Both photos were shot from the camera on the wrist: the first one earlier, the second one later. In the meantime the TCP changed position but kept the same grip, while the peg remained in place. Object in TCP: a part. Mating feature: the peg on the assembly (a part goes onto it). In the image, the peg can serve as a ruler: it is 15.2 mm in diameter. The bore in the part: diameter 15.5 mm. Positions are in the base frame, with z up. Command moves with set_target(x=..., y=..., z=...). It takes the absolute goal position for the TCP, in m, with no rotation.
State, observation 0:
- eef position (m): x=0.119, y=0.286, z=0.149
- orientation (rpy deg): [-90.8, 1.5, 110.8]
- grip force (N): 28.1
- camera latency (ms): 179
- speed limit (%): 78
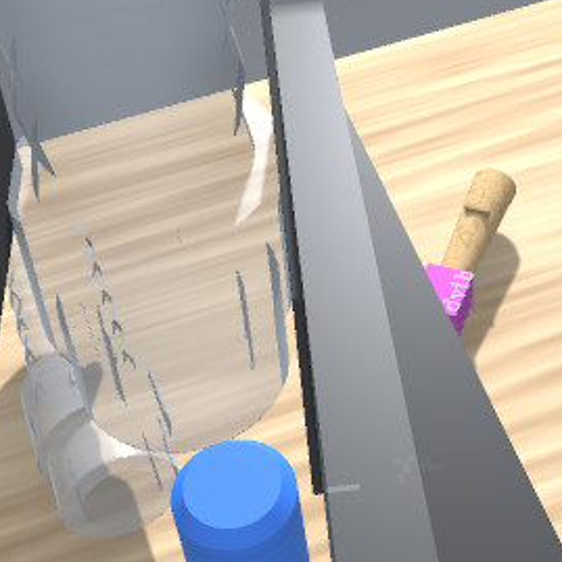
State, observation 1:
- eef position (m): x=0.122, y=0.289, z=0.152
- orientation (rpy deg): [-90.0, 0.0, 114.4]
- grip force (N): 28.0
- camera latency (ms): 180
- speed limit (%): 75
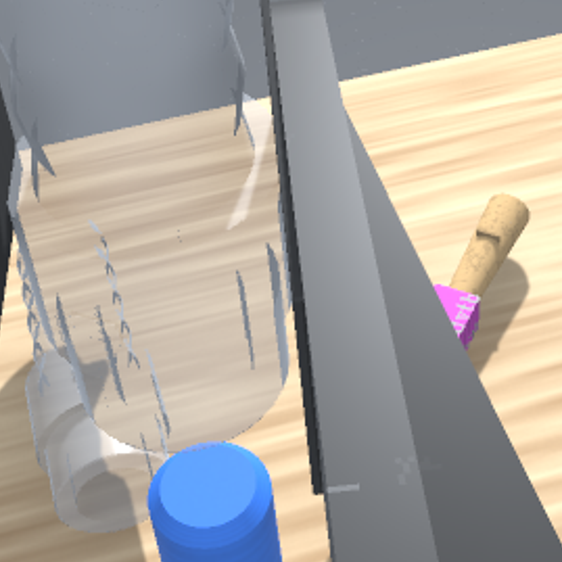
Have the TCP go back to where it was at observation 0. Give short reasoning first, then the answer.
Now at x=0.122, y=0.289, z=0.152
Move by x=-0.003, y=-0.003, z=-0.003
x: 0.122 - 0.003 = 0.119
y: 0.289 - 0.003 = 0.286
z: 0.152 - 0.003 = 0.149
Final answer: set_target(x=0.119, y=0.286, z=0.149)
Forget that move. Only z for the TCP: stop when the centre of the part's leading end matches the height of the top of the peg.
set_target(x=0.122, y=0.289, z=0.130)
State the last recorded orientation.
[-90.0, 0.0, 114.4]
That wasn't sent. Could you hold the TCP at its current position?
set_target(x=0.122, y=0.289, z=0.152)
